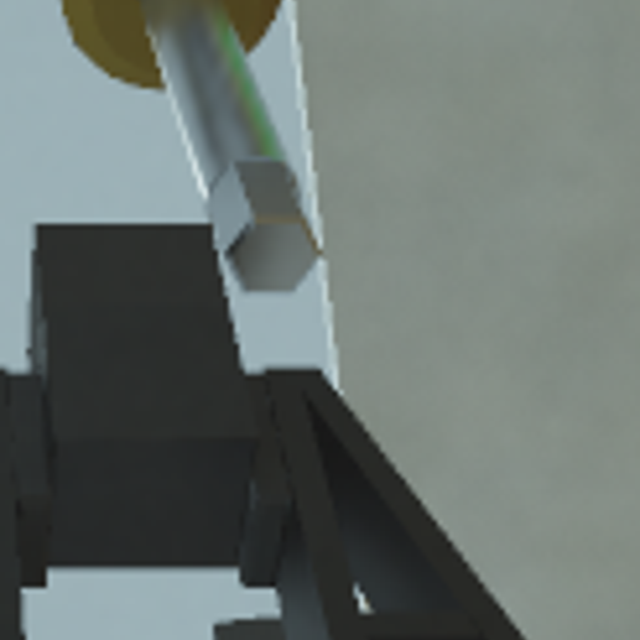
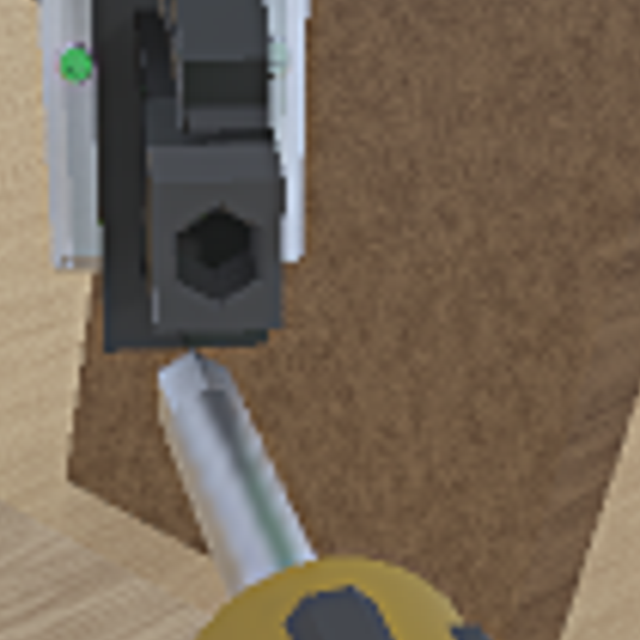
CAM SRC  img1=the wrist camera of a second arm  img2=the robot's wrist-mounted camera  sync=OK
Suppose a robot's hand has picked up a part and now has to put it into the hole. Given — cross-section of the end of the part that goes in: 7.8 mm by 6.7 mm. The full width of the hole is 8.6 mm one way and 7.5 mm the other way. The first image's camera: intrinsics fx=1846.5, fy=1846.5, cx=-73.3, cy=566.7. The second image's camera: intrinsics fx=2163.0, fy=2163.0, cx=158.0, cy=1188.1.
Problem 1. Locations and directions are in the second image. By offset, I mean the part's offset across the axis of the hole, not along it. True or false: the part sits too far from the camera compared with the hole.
True

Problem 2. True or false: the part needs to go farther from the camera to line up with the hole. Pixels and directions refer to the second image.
False

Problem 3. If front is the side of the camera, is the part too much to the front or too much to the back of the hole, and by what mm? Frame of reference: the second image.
Too much to the back, 11.4 mm.

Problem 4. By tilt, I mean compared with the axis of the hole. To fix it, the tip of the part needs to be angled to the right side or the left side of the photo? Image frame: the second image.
It needs to be angled to the right side.

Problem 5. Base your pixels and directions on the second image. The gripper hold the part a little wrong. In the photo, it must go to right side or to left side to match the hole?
Right side

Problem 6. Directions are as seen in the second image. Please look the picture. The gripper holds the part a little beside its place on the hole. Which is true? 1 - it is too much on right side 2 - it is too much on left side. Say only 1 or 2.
2
